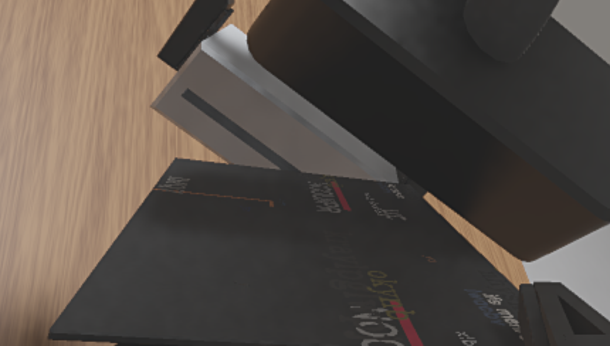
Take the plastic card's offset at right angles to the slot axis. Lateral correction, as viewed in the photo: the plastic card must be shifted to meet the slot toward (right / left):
Left
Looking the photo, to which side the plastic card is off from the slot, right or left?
Right
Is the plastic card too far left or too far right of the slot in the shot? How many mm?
Right, 8 mm
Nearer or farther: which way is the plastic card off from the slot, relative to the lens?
Nearer
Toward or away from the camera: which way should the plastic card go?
Away from the camera
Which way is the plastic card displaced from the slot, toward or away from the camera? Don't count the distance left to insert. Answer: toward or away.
toward
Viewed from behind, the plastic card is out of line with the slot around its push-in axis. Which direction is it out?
Counterclockwise
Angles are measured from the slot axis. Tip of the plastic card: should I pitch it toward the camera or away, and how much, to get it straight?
Toward, 10.2°
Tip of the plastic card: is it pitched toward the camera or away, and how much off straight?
Away, 10.2°
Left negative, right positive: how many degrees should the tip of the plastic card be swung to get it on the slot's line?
5.2°
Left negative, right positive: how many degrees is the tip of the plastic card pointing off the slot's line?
-5.2°
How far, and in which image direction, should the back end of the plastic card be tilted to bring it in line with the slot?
5.2° to the left
